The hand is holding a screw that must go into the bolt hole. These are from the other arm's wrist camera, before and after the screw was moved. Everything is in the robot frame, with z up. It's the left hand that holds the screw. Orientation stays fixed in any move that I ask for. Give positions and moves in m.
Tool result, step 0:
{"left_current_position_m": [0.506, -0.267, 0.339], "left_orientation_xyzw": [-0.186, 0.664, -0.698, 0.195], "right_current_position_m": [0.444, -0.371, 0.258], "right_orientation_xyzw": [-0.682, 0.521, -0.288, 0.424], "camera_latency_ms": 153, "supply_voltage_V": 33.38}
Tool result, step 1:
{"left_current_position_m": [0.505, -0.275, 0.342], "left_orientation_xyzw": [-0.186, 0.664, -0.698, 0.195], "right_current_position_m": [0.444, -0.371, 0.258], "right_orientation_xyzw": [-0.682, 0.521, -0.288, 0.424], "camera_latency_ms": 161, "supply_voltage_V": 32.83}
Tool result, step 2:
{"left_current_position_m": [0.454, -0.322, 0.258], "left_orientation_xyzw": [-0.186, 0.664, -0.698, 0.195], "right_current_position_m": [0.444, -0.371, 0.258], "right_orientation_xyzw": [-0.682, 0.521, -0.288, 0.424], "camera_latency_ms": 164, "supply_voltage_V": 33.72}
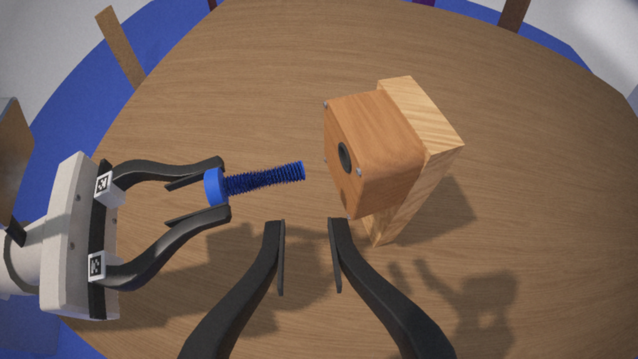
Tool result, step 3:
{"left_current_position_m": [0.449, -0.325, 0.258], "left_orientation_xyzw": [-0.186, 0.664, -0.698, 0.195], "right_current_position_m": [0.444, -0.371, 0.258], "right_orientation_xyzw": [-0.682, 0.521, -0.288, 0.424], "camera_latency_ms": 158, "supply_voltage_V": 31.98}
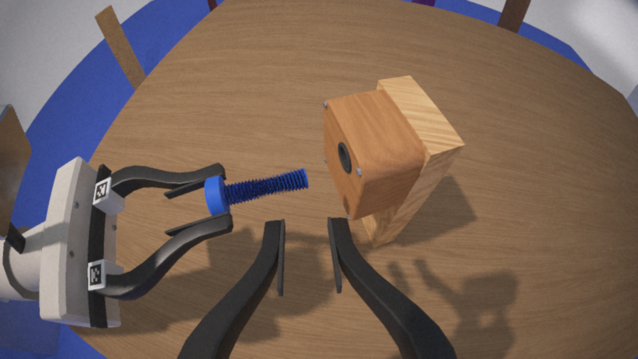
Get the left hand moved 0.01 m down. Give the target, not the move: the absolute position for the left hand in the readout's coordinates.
[0.449, -0.325, 0.248]
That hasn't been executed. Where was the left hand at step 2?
[0.454, -0.322, 0.258]
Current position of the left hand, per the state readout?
[0.449, -0.325, 0.258]
